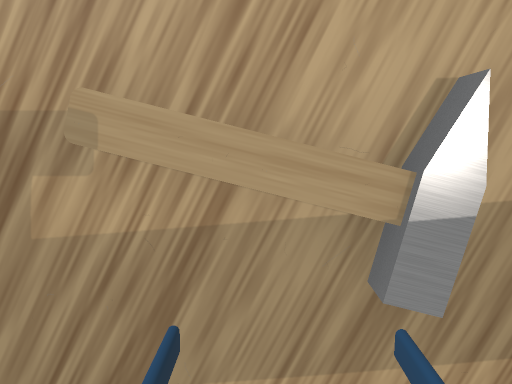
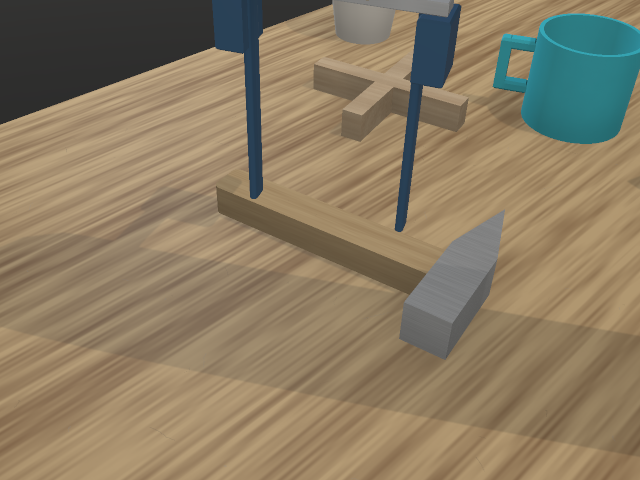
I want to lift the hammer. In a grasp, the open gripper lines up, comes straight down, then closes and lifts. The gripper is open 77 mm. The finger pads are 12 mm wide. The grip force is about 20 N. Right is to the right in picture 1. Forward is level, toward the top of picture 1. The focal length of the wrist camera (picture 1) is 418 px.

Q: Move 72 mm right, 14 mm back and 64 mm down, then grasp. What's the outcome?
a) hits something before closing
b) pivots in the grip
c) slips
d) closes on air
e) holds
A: c
